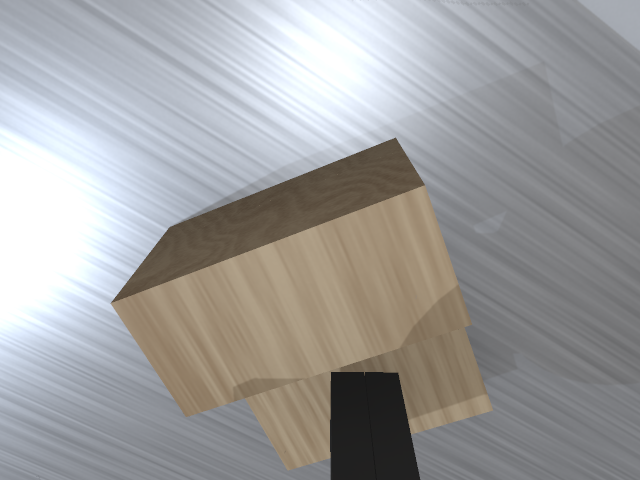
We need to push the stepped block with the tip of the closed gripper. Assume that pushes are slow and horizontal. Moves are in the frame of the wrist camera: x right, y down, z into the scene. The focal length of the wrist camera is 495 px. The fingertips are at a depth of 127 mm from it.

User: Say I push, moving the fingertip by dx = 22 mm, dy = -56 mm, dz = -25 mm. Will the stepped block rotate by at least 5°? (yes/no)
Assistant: yes

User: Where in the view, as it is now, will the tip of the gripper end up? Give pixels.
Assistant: (480, 169)

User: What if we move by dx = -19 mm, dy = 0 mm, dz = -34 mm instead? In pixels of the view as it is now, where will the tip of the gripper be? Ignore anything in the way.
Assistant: (276, 462)
